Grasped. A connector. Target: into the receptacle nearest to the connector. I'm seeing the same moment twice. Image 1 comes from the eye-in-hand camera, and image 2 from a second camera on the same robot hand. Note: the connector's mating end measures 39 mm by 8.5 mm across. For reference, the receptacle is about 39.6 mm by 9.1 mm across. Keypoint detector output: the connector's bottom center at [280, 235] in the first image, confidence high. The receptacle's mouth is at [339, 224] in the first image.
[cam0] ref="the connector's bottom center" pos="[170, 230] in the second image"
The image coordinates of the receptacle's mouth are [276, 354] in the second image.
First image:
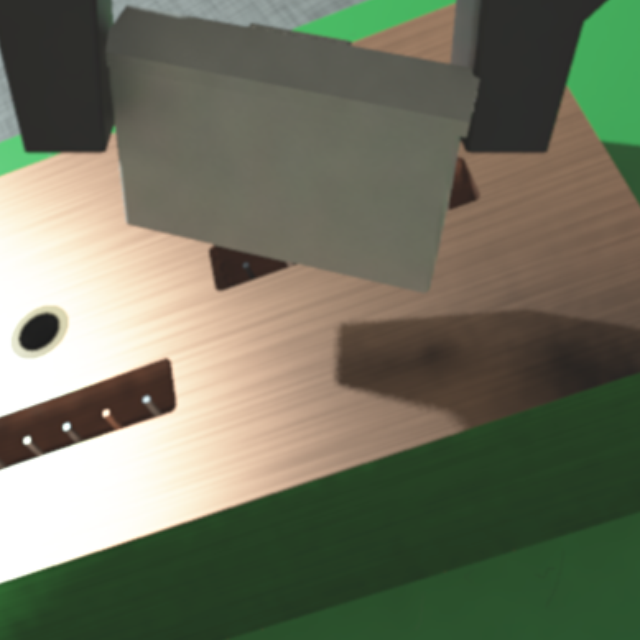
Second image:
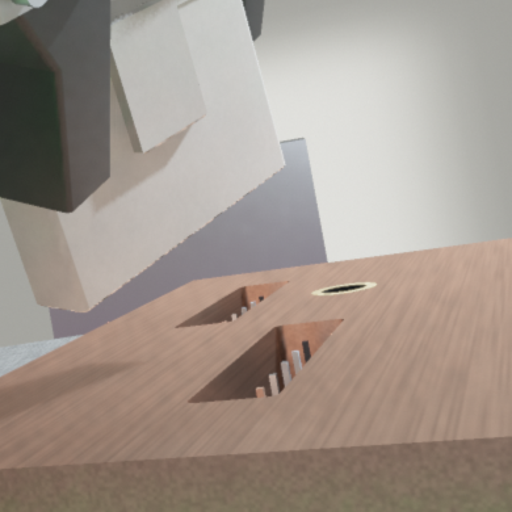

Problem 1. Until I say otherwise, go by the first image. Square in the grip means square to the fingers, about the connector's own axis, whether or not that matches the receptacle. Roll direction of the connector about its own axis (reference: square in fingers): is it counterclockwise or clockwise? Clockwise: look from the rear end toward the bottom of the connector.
clockwise
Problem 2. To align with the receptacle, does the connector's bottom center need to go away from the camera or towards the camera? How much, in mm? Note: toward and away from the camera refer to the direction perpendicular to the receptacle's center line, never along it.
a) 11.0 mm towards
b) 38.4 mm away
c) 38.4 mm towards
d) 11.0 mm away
d
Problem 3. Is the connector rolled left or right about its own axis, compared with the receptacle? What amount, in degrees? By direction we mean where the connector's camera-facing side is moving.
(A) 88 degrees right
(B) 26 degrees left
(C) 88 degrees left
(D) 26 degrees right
B
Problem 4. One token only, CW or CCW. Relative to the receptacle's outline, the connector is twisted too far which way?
CW
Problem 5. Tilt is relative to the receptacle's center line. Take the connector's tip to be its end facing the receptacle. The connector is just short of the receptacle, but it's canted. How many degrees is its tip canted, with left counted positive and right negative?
+19°
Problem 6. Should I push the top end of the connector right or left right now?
Left
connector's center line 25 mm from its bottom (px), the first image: [286, 79]
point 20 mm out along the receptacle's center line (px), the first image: [298, 129]
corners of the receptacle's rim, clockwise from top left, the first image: [207, 247], [462, 154], [482, 198], [215, 293]
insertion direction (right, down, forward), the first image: [0.33, 0.64, 0.70]
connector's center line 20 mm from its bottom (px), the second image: [123, 76]
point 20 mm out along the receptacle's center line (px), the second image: [244, 176]
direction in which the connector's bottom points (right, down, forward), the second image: [0.29, 0.91, 0.28]
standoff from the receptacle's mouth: 15.0 mm
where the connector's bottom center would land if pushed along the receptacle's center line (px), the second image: [192, 353]
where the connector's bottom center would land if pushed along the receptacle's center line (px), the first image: [314, 302]
